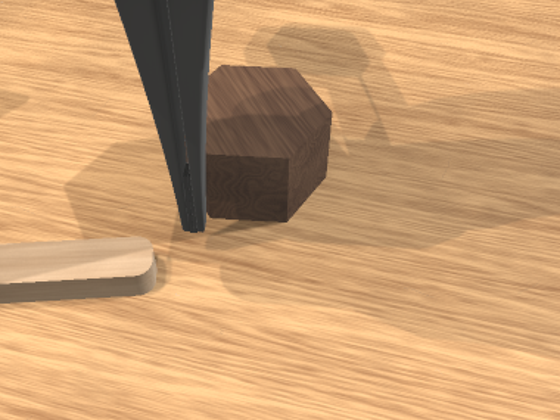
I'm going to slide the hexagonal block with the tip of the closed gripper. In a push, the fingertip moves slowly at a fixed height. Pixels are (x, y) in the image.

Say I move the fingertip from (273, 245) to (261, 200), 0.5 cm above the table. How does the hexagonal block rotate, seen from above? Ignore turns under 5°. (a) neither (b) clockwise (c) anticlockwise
a
